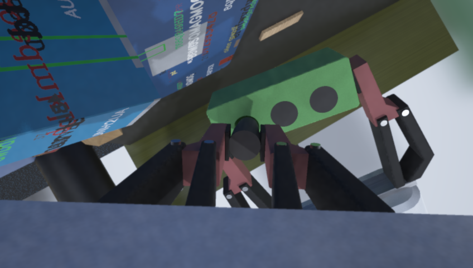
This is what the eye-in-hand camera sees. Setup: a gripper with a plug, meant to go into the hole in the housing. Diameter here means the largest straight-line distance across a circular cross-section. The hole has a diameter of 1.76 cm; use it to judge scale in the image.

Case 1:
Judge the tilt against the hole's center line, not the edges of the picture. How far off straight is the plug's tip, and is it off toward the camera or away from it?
5°, away from the camera

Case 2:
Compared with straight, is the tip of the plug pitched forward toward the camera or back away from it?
The tip is pitched back away from the camera.

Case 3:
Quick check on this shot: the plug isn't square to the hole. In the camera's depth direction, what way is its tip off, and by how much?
Away from the camera, 5°

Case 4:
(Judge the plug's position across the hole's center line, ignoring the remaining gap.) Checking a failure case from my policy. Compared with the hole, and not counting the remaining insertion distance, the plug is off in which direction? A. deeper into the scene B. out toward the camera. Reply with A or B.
B

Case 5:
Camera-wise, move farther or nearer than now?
Farther

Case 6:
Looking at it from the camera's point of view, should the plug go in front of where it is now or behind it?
behind

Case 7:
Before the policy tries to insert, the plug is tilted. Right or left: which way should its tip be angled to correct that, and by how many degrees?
Left, 4 degrees

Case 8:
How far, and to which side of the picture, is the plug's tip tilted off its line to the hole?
4° to the right

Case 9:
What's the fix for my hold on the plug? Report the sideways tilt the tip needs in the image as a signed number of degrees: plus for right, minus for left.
-4°
